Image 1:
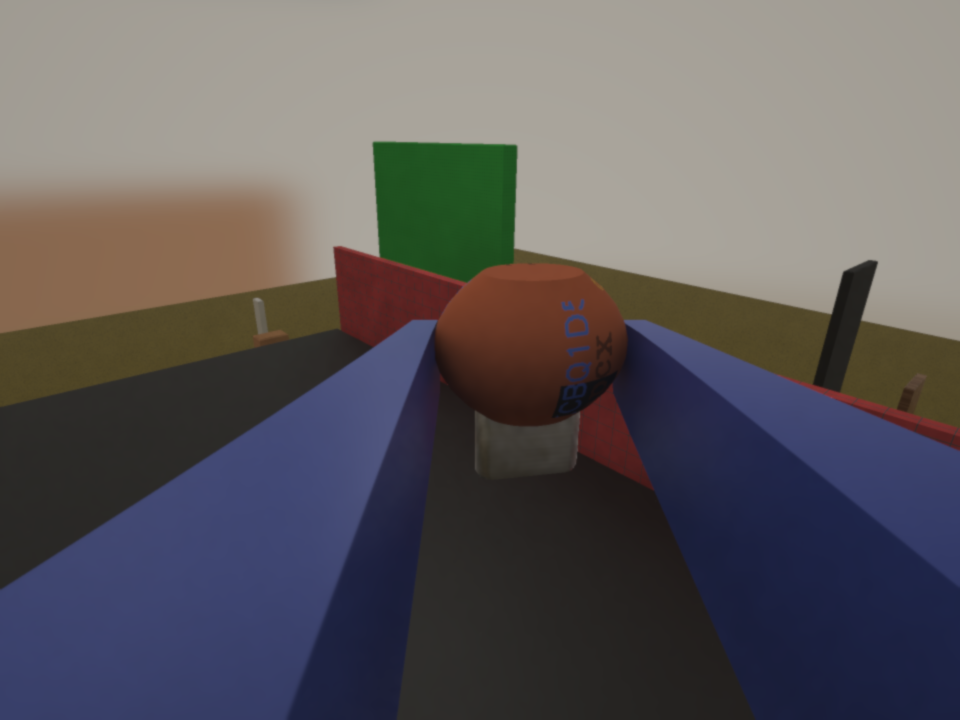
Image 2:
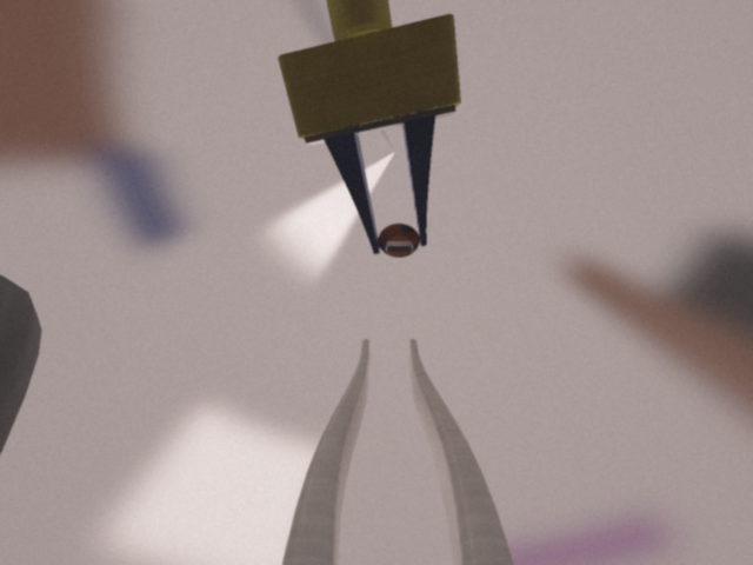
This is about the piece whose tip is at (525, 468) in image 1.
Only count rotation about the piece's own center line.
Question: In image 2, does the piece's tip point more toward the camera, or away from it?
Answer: Toward
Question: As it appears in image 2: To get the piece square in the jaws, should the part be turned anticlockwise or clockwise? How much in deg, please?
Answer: Anticlockwise, 10.4 deg
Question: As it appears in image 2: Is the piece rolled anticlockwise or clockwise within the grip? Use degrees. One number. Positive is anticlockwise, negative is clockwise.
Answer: -10.4
